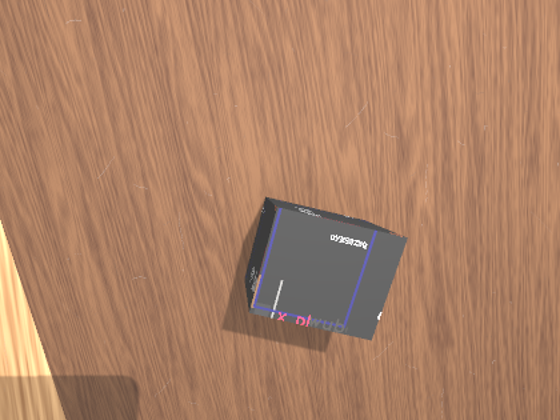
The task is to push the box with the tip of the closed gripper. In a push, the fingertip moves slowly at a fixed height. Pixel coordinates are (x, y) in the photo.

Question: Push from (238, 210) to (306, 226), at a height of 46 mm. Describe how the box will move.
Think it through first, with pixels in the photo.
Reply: In the photo, it goes mostly right.
The center of mass is at (313, 261). Projected to the push's height, it's at (317, 265).
The push's line passes above the center of mass.
Pushing right, above the center of mass, turns it clockwise.
Answer: It slides, and turns clockwise by about 25° (seen from above).
